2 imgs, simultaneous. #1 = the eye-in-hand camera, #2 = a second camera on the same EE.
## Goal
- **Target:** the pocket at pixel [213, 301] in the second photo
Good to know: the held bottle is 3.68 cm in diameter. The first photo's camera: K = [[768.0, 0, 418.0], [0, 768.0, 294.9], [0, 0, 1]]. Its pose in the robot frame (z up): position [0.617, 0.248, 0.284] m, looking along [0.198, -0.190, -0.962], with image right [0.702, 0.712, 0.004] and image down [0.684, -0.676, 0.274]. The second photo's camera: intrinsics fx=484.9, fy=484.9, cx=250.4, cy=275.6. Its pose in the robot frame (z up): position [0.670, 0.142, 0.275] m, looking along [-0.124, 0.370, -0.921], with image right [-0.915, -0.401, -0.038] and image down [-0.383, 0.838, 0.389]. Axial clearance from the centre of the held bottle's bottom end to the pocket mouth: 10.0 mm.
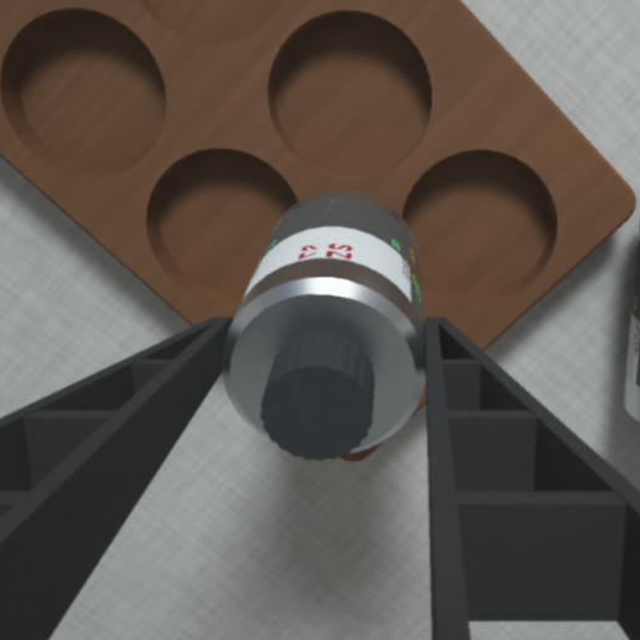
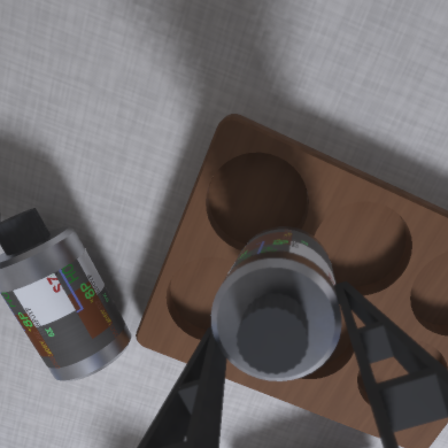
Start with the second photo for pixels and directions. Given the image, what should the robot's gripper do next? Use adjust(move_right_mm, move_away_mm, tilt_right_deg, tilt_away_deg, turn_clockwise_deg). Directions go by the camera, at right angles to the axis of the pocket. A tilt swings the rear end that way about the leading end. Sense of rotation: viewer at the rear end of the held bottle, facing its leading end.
adjust(-27.1, 20.7, 5, 7, 0)
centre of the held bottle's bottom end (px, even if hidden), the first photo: (343, 260)
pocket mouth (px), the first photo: (479, 229)
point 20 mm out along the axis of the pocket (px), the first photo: (485, 245)
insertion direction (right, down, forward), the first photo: [0.00, -0.27, 0.96]
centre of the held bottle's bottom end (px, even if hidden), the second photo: (283, 272)
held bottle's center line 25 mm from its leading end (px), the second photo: (280, 291)
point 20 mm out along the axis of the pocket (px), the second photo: (207, 323)
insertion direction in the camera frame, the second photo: [0.04, -0.39, 0.92]
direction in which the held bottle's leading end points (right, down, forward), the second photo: [0.11, -0.26, 0.96]
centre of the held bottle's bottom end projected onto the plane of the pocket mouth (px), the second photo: (283, 263)
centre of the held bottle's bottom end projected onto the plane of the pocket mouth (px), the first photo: (347, 251)

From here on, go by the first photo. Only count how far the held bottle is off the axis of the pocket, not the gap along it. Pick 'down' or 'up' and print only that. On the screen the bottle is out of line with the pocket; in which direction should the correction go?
up

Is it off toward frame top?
No
